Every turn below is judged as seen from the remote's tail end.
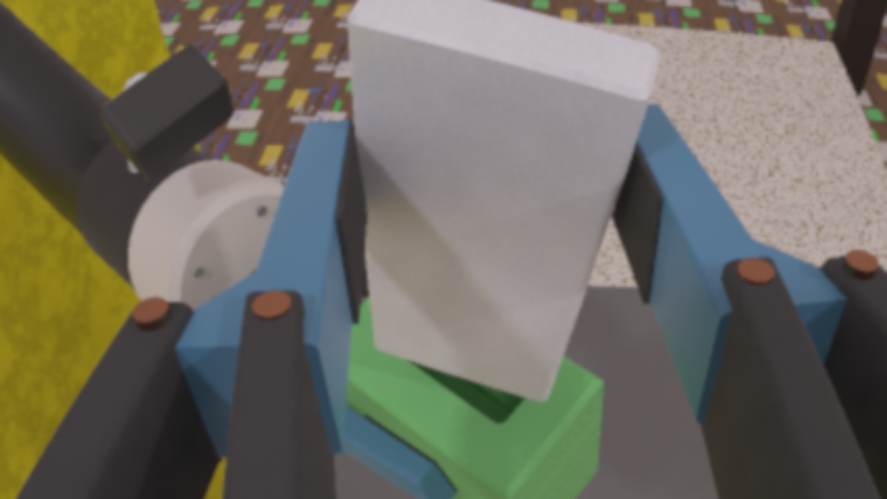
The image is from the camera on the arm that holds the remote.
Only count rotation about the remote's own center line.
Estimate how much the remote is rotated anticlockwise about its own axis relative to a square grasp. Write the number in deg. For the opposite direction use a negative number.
-22
